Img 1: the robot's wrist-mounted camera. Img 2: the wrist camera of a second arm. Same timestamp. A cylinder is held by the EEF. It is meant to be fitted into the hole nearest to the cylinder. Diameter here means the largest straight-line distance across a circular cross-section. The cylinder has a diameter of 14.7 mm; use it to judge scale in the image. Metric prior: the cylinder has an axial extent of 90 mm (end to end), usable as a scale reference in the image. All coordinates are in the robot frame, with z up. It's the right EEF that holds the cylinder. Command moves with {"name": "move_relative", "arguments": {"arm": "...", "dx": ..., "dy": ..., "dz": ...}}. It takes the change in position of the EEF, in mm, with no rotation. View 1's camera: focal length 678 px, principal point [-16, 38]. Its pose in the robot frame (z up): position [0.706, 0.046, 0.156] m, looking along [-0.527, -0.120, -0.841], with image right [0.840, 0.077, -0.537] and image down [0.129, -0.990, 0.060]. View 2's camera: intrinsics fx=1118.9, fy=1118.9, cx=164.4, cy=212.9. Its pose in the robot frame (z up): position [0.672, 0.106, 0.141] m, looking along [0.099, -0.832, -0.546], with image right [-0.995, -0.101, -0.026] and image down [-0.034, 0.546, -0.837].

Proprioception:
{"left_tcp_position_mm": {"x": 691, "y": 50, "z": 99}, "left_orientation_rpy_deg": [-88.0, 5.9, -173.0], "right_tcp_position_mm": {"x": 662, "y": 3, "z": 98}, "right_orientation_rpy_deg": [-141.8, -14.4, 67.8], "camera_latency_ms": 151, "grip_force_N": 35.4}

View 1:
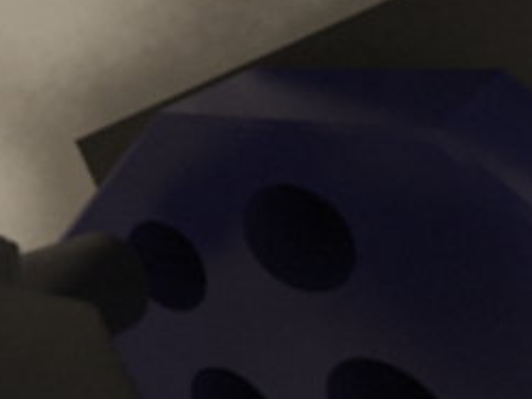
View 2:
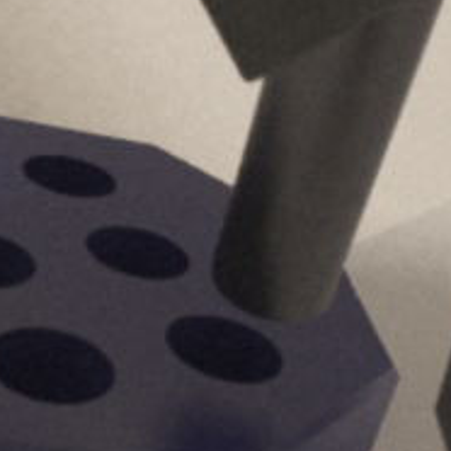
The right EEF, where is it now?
{"x": 662, "y": 3, "z": 98}

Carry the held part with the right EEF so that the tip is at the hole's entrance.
{"name": "move_relative", "arguments": {"arm": "right", "dx": 6, "dy": 0, "dz": -10}}

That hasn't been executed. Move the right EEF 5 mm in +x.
{"name": "move_relative", "arguments": {"arm": "right", "dx": 5, "dy": 0, "dz": 0}}
